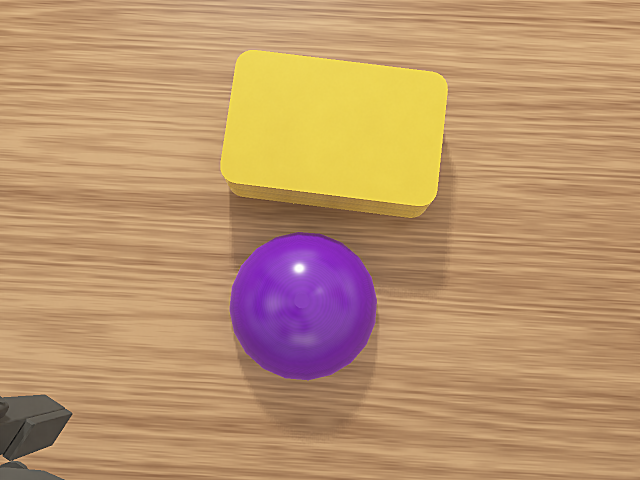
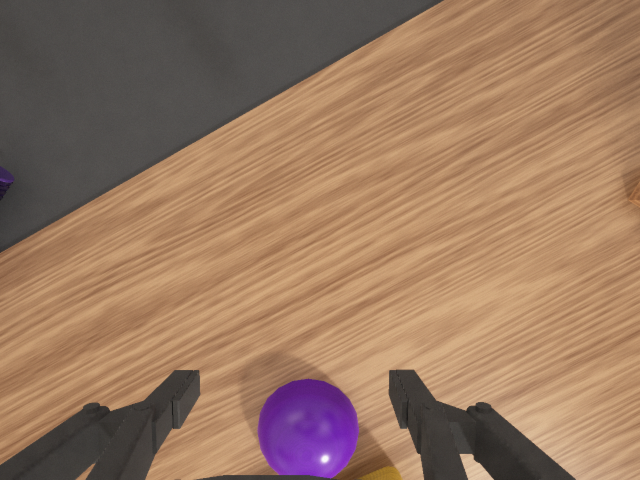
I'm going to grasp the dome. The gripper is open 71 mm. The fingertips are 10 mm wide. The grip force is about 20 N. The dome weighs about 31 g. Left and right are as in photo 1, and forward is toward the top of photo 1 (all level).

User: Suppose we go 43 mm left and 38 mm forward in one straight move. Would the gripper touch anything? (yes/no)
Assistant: no
